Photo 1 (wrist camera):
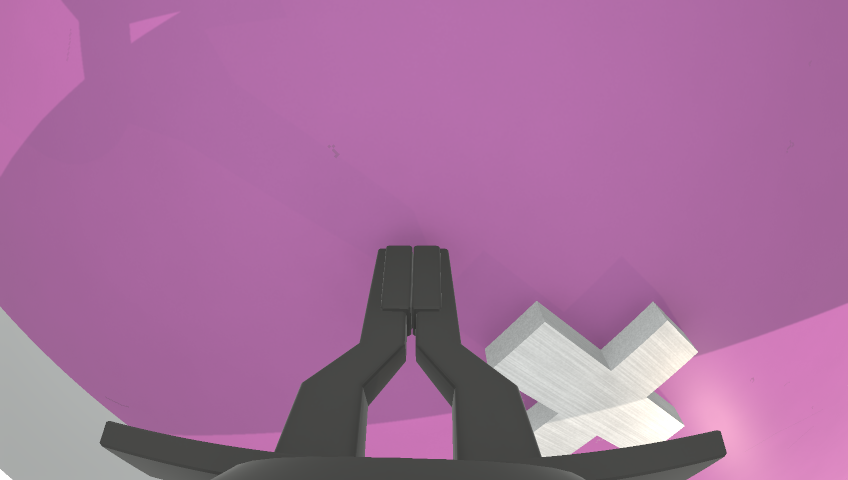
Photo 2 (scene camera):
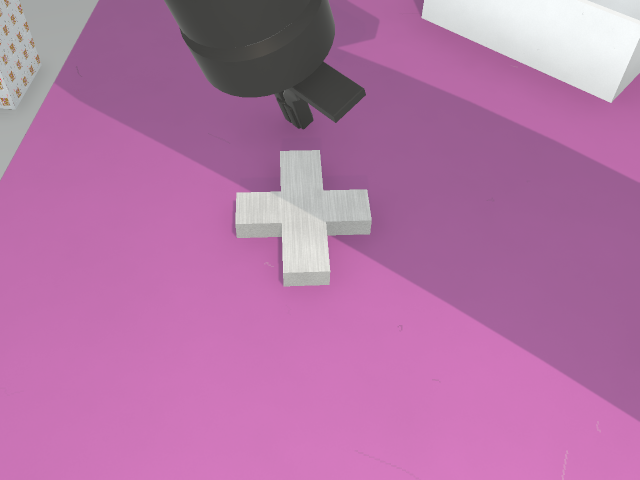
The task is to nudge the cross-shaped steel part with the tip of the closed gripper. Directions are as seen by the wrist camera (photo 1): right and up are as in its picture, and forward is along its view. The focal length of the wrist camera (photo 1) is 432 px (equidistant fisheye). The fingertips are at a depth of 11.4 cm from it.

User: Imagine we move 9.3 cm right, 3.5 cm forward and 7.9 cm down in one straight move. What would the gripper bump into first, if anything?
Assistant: The cross-shaped steel part

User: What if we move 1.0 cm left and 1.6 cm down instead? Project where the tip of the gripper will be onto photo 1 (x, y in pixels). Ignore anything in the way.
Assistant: (377, 321)

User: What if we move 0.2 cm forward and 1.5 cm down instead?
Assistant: (413, 316)

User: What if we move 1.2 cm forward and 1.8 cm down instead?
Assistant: (414, 321)

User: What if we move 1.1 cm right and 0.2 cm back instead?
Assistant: (456, 261)
